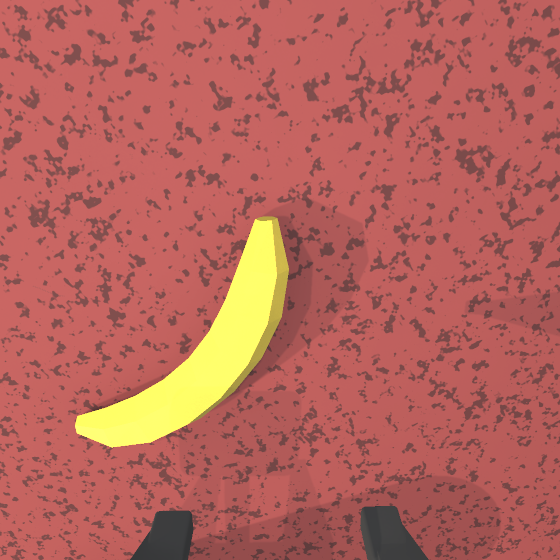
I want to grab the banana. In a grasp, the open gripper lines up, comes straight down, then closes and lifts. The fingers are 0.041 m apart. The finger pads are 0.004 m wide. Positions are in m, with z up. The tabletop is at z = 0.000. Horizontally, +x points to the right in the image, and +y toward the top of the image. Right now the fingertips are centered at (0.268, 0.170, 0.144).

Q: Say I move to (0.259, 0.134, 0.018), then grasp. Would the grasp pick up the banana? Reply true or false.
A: false
